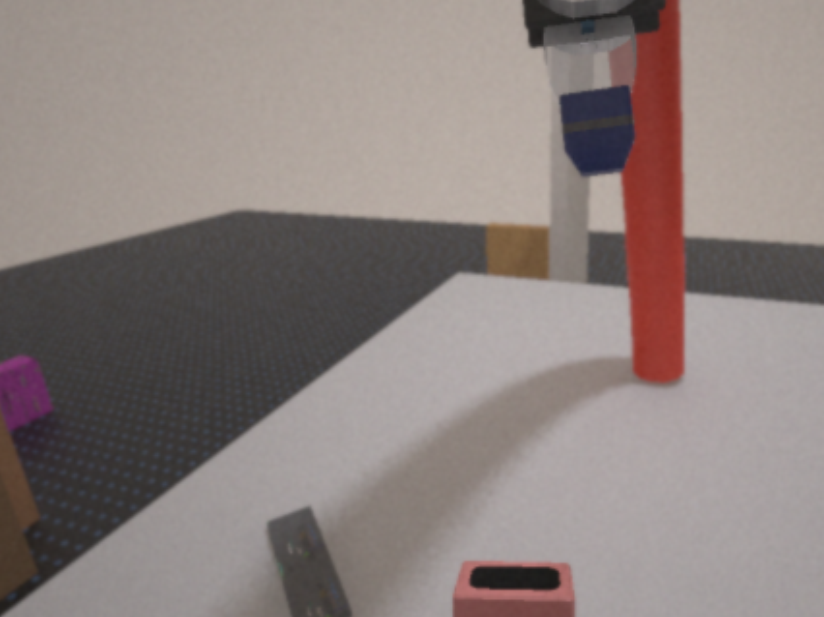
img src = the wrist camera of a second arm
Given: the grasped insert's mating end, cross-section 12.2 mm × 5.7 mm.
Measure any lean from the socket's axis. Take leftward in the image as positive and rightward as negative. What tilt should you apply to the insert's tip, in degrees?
6°

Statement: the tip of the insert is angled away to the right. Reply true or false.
true

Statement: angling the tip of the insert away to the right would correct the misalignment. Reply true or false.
false

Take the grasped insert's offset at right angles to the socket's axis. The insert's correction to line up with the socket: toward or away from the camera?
Toward

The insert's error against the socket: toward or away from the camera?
Away

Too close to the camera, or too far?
Too far.

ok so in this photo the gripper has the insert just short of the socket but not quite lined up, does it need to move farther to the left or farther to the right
farther to the left

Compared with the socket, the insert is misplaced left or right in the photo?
Right
